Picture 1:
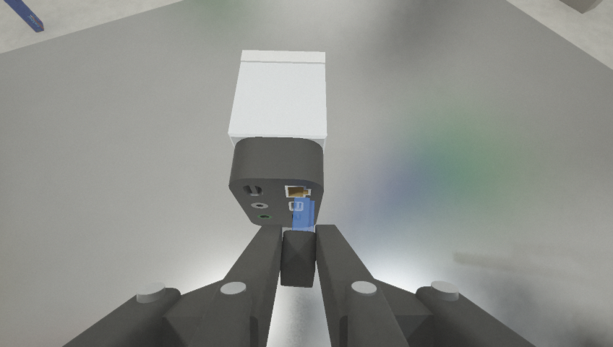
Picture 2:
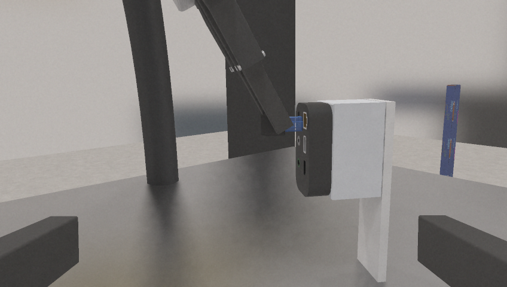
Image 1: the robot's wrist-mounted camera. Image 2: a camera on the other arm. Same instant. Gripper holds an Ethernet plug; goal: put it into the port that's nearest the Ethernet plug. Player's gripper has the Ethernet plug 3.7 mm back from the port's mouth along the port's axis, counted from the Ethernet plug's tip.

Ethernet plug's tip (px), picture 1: [302, 201]
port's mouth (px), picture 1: [295, 191]
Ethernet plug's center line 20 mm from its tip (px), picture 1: [299, 247]
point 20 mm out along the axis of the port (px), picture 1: [294, 237]
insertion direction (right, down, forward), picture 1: [0.02, -0.90, 0.44]
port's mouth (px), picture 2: [304, 120]
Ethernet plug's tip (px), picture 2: [301, 123]
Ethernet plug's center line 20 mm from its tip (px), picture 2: [277, 124]
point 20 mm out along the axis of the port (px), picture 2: [281, 121]
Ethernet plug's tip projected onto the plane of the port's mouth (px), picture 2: [305, 123]
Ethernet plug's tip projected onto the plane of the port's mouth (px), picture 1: [302, 193]
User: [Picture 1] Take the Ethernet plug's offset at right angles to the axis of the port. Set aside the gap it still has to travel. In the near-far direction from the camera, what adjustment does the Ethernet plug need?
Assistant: Move it nearer the camera.
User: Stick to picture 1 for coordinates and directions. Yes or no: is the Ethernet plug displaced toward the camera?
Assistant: No
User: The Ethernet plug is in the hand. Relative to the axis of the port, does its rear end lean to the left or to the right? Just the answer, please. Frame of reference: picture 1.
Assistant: left
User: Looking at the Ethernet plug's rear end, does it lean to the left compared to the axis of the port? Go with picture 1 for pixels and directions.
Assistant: yes
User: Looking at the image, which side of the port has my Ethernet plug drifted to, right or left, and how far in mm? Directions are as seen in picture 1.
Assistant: Right, 3.0 mm
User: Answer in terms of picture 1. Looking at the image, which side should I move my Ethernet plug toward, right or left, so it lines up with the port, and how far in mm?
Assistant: Left, 3.0 mm
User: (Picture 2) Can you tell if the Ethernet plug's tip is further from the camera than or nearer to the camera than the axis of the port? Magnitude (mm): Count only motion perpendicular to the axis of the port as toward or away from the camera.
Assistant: nearer, 2.6 mm
